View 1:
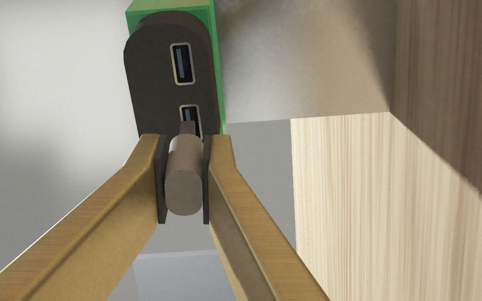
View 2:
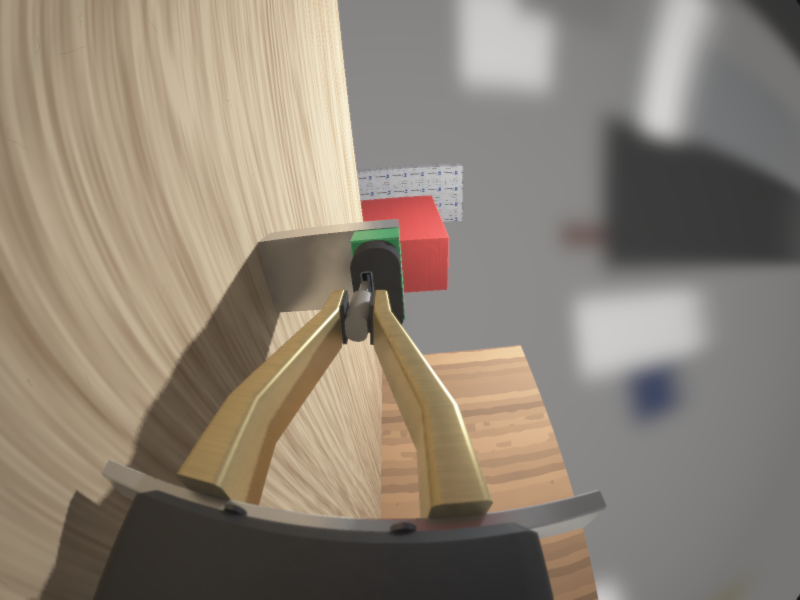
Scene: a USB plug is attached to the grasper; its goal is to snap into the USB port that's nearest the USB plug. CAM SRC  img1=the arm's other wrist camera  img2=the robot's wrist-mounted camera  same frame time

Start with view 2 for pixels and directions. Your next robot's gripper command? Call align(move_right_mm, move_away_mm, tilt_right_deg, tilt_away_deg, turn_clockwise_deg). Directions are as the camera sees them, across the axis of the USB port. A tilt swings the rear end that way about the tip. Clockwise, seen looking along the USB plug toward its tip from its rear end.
align(0.0, 0.1, 2, -4, -5)
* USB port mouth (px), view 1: (191, 123)
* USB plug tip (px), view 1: (188, 137)
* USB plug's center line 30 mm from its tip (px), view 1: (184, 185)
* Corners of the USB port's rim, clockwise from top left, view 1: (181, 107), (196, 106), (200, 139), (186, 140)
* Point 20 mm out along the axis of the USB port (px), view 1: (185, 153)
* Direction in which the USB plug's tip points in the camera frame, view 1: [-0.06, -0.45, 0.89]
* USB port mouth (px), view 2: (367, 283)
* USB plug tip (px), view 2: (366, 290)
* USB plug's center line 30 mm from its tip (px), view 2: (357, 323)
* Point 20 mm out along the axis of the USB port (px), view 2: (364, 299)
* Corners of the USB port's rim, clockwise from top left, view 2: (361, 273), (370, 272), (373, 293), (364, 293)
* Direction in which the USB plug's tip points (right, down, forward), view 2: [0.05, -0.50, 0.86]
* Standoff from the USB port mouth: 9.9 mm
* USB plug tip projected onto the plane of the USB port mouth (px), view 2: (367, 283)
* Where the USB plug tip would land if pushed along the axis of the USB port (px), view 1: (191, 123)
